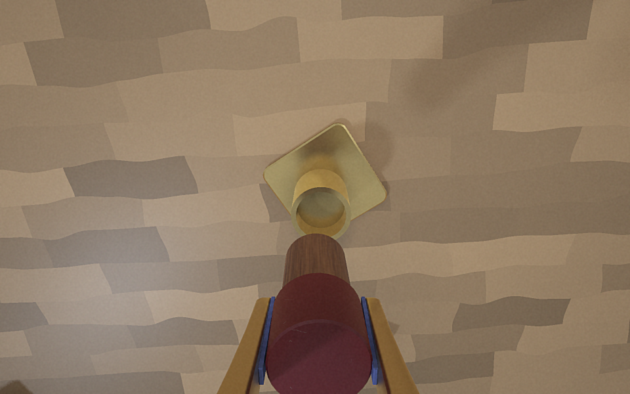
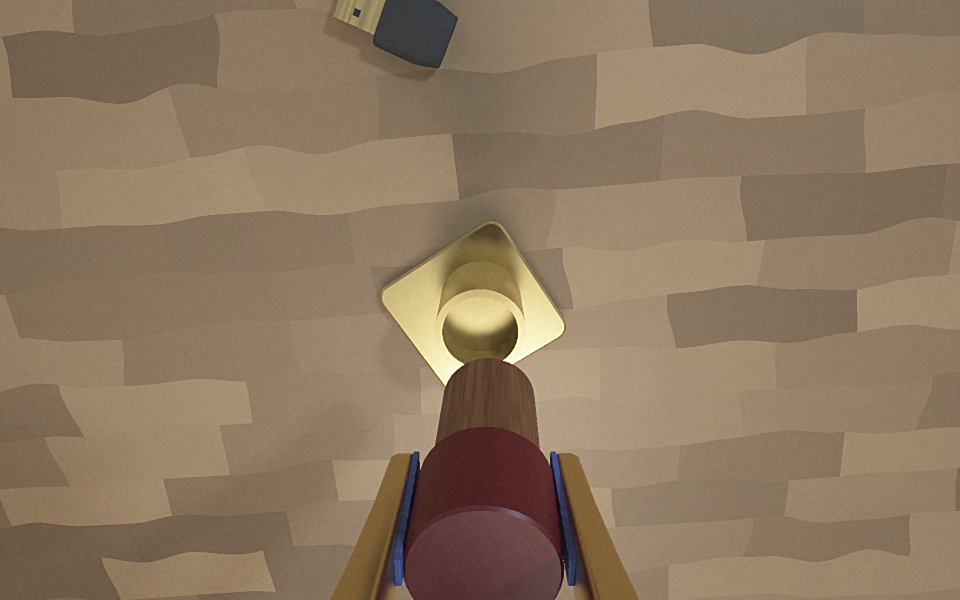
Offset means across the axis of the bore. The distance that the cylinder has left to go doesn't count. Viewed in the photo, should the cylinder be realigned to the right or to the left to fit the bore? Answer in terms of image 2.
Left
